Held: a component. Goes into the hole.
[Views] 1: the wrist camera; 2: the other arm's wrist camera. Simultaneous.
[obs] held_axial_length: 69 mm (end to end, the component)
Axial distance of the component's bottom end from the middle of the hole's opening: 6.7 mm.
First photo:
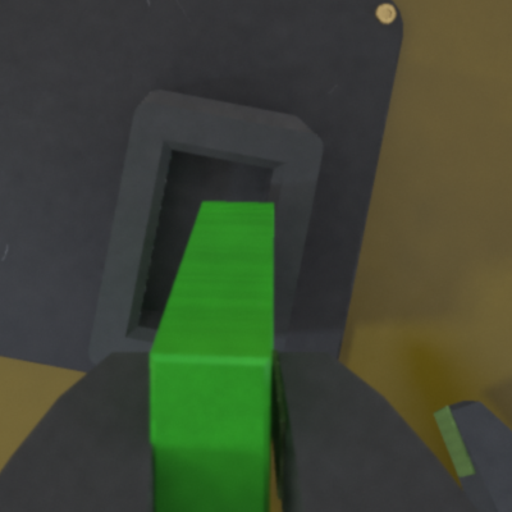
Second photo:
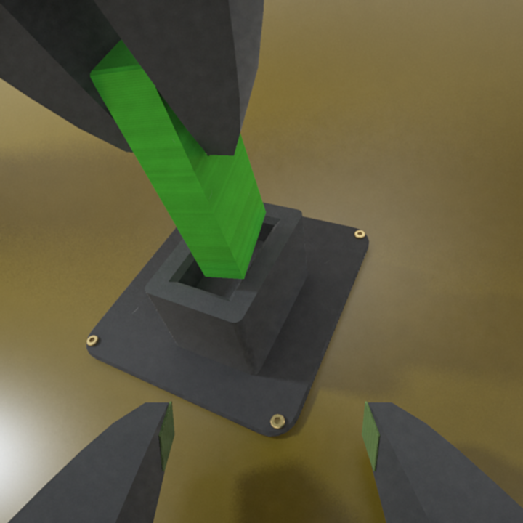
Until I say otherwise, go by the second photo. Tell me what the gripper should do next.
Tilt the component's tail end 6 deg right, pivoting on its tip. Twist it 11 deg clockwise, as seen from its tail end. Shift the component 3.9 mm left and 5.9 mm farther from the camera. Then push it straight in.
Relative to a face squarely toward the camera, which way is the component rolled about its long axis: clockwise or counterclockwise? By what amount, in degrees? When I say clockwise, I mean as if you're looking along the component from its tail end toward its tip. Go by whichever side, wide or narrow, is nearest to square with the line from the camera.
clockwise, 34 deg
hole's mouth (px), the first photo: [205, 250]
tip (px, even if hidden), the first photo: [238, 275]
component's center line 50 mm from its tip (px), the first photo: [220, 402]
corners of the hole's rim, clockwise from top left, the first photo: [171, 150], [274, 170], [239, 349], [137, 329]
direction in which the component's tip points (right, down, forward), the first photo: [0.09, -0.08, 0.99]
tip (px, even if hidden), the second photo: [237, 244]
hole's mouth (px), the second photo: [227, 248]
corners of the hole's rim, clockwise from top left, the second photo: [226, 210], [274, 221], [227, 295], [176, 278]
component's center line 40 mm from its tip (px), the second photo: [195, 146]
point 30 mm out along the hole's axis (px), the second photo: [207, 182]
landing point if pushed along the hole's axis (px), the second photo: [240, 257]
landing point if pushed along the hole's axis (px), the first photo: [236, 266]
